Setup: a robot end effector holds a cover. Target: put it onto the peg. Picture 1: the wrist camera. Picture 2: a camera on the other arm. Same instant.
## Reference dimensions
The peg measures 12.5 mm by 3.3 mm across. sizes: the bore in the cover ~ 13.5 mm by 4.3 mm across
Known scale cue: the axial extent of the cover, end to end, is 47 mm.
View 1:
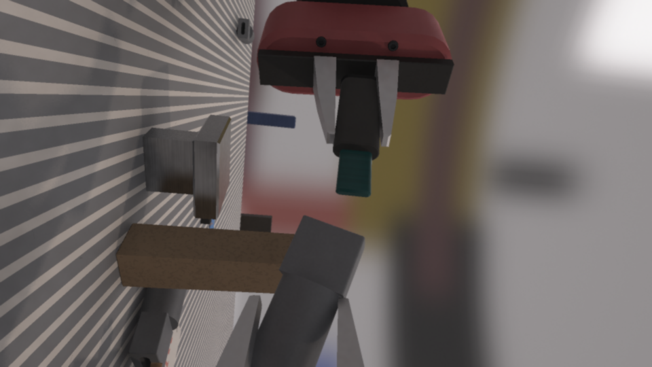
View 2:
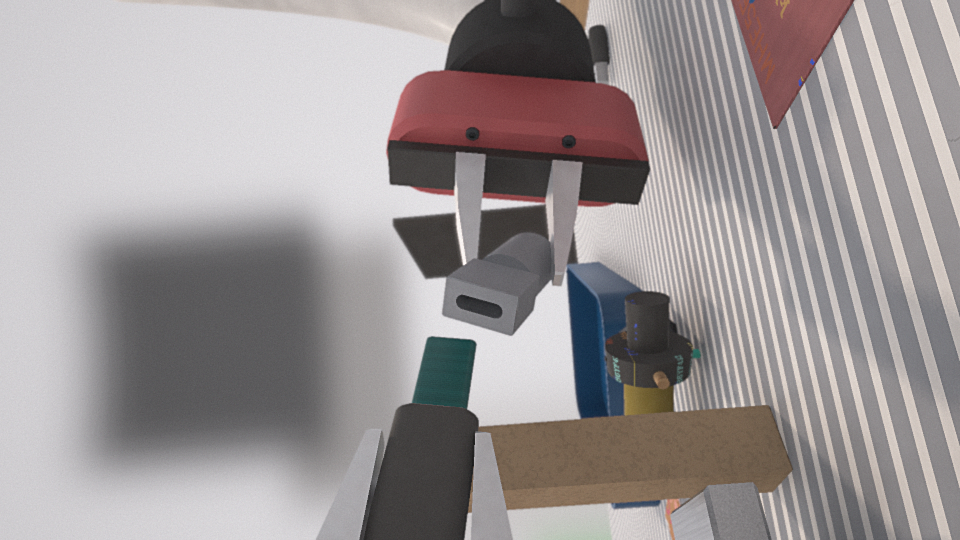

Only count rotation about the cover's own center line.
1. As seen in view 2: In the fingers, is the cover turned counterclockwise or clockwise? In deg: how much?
Clockwise, 3°

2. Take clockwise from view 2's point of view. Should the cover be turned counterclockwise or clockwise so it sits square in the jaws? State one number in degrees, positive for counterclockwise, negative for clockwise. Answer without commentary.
3
